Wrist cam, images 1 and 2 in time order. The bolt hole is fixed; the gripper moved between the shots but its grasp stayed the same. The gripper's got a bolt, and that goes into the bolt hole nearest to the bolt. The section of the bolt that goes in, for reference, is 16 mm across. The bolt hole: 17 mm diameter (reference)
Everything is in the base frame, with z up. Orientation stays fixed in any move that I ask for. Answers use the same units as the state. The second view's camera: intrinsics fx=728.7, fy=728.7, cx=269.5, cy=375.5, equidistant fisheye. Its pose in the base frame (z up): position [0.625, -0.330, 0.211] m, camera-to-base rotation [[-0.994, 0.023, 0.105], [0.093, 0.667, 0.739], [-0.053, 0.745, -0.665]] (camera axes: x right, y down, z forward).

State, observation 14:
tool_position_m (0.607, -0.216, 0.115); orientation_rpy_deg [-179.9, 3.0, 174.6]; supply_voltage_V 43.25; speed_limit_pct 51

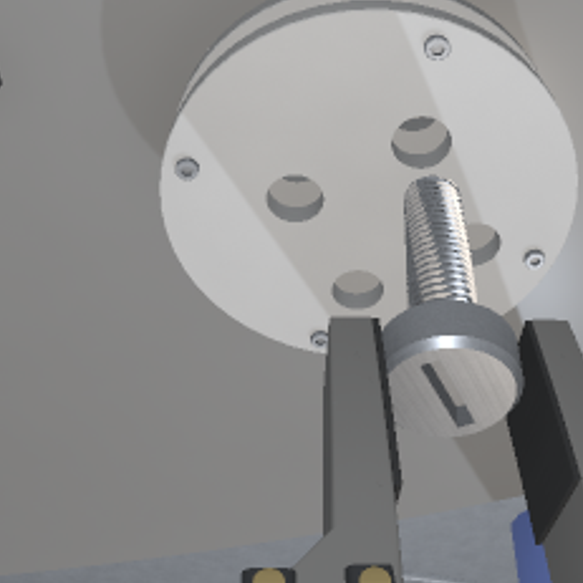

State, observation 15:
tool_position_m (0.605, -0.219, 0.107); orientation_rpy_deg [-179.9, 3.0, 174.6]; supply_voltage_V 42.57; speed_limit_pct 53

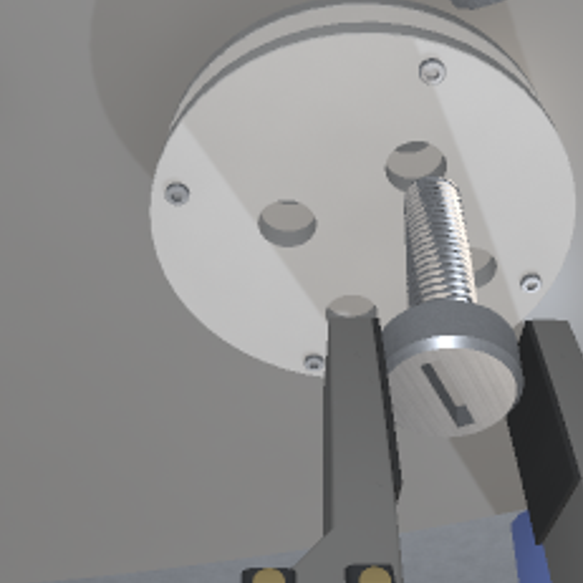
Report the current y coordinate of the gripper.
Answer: -0.219
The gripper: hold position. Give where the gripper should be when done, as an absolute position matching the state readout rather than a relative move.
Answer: (0.605, -0.219, 0.107)
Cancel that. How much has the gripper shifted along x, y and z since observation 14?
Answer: (-0.002, -0.003, -0.008)
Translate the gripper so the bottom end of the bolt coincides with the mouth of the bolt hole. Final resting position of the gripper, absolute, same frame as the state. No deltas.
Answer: (0.609, -0.224, 0.099)
